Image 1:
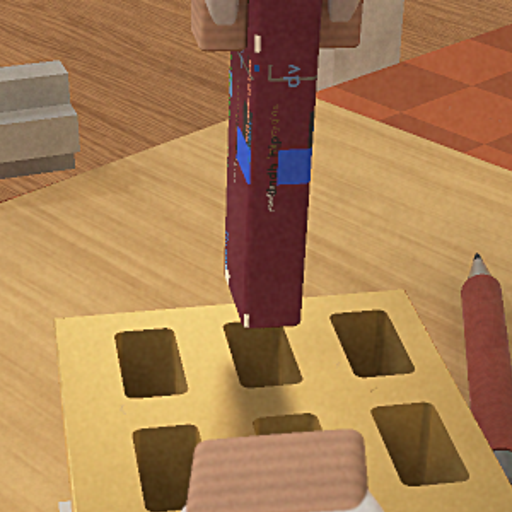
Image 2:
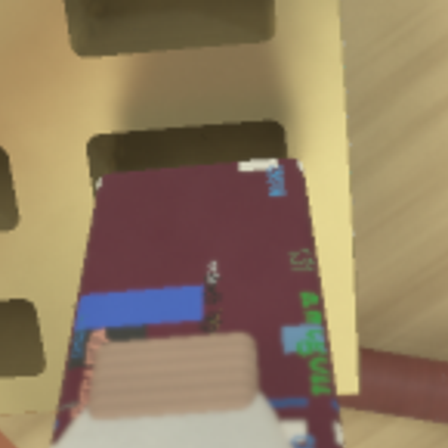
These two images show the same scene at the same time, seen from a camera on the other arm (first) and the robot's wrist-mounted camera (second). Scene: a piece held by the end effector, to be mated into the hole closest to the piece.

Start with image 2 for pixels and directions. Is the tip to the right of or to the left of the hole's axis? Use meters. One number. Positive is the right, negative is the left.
+0.002

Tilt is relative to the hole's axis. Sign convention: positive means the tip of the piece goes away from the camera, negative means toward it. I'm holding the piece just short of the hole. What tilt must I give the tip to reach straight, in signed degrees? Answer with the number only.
2

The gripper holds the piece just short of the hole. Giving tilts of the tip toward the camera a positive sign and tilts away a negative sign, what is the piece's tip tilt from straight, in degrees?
+2°

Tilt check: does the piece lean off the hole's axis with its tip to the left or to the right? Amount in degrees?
2° left

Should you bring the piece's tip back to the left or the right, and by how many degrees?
The right, 2°

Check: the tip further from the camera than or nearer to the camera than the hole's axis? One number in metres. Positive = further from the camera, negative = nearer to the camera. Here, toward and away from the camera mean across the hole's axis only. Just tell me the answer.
0.000
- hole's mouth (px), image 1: (261,352)
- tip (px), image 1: (261,299)
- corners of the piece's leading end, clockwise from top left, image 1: (226,274), (275,271), (297,326), (245,329)
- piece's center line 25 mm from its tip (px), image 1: (266,186)
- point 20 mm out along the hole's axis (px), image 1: (262,268)
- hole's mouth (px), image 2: (188,172)
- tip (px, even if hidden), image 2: (204,206)
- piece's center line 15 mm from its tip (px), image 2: (203,263)
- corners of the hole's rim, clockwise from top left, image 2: (84,135), (284,118), (291,209), (97,223)
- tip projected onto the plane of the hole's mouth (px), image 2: (206,171)
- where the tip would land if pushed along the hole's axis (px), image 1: (260,346)
